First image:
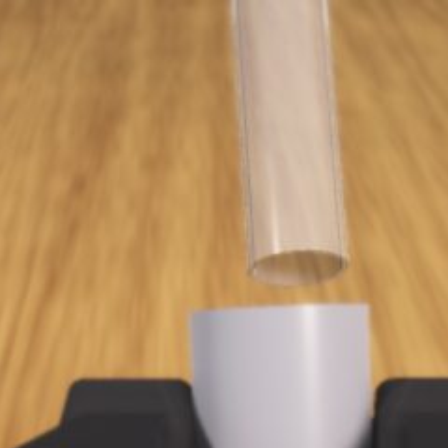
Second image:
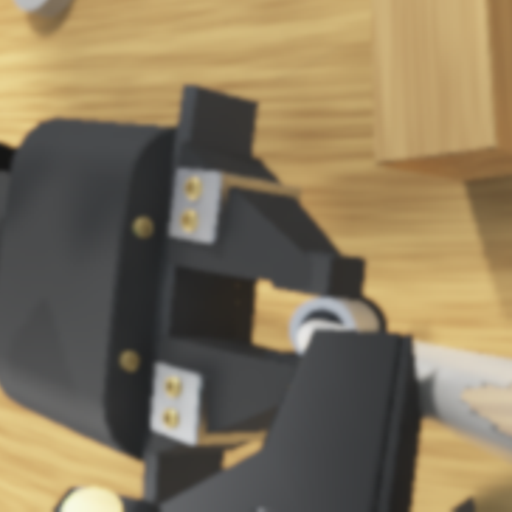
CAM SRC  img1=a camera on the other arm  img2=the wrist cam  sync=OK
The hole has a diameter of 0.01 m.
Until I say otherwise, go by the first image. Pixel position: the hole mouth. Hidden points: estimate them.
(278, 308)

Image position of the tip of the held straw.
(298, 269)

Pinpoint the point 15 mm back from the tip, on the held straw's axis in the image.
(285, 98)

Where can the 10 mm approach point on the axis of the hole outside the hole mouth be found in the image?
(272, 181)

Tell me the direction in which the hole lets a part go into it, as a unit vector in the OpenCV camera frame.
[0.04, 0.99, 0.10]

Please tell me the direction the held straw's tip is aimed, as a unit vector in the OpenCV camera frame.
[0.06, 0.98, -0.21]

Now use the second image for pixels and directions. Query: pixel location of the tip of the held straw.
(317, 339)

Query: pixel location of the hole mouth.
(322, 331)

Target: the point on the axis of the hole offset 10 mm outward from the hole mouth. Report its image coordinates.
(312, 332)

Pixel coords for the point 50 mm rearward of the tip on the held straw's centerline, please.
(349, 351)

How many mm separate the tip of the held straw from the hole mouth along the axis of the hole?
3.0 mm

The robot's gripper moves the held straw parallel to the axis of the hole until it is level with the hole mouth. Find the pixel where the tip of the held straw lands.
(320, 338)

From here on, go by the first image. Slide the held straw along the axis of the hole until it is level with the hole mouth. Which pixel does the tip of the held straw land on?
(299, 307)

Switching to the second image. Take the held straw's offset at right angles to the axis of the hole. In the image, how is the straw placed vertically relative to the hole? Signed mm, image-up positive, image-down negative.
-1.7 mm

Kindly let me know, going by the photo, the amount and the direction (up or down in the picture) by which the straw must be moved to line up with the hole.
Up, 1.7 mm

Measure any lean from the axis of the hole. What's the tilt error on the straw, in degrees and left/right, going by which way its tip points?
18° left

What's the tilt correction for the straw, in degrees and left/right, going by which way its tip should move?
18° right

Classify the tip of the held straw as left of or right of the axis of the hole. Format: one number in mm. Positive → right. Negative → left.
-0.5

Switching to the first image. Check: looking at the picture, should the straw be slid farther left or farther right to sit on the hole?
Farther left

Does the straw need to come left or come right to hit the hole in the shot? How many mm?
Left, 1.7 mm
